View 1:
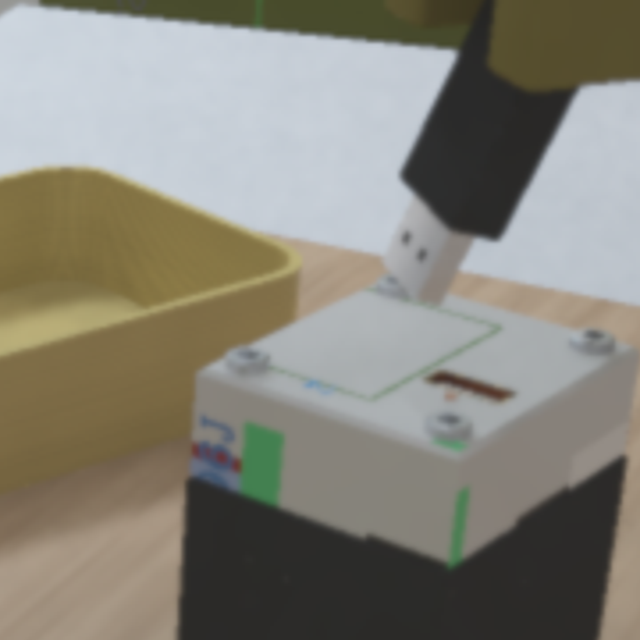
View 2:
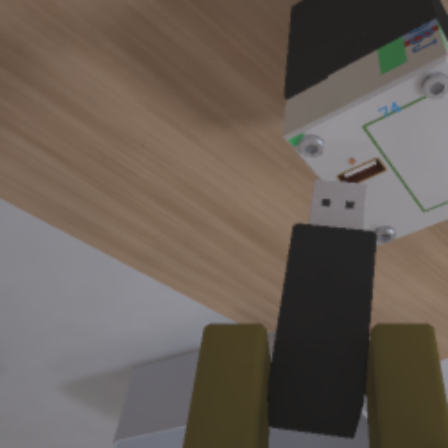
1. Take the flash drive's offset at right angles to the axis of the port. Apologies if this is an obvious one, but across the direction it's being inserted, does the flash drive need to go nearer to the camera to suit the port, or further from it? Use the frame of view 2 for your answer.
further
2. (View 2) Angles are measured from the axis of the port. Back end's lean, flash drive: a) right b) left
b
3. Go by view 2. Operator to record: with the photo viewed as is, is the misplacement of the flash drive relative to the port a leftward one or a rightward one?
Leftward
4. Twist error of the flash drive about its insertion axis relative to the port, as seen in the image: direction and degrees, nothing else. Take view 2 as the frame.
clockwise 32°
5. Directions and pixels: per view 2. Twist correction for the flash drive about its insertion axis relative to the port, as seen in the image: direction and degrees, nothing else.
counterclockwise 32°
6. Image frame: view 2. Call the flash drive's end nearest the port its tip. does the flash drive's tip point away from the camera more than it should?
no
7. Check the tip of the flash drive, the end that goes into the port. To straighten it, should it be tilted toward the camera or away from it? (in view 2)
Away from it
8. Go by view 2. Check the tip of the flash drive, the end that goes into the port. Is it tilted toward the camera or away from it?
Toward the camera
